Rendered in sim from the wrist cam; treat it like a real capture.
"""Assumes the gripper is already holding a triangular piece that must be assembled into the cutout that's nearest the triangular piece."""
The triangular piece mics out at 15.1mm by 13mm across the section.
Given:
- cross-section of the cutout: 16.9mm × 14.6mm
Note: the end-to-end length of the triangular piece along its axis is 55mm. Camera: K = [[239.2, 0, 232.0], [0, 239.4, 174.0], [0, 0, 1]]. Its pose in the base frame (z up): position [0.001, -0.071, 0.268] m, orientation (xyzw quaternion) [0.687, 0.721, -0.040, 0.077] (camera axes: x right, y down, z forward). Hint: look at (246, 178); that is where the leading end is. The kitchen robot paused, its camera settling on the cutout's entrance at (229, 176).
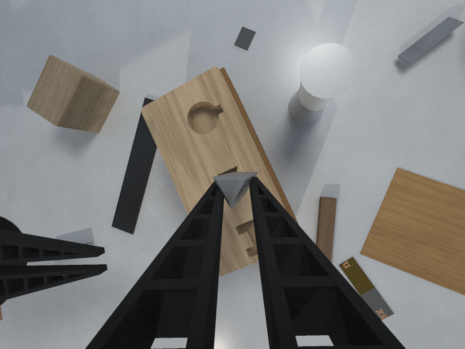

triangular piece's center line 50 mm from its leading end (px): (232, 187)
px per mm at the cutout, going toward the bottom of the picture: 1.4
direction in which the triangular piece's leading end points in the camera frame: [0.17, -0.05, 0.98]
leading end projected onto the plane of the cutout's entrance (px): (250, 176)

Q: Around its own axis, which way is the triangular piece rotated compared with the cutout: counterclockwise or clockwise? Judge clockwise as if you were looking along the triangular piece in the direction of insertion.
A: clockwise

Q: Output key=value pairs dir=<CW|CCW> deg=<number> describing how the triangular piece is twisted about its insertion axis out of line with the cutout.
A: dir=CW deg=25

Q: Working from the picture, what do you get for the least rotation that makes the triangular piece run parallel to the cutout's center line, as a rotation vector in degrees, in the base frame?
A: [0, 0, 0]

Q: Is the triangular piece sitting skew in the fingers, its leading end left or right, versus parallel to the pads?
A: right

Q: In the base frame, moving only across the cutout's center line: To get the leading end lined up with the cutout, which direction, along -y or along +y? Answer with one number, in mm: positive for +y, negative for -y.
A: -14.9

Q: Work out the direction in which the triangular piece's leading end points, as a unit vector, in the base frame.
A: [0.00, 0.00, -1.00]

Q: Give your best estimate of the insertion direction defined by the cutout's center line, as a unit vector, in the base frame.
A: [0.00, 0.00, -1.00]

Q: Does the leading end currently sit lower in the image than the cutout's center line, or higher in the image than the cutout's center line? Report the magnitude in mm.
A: higher, 0.3 mm
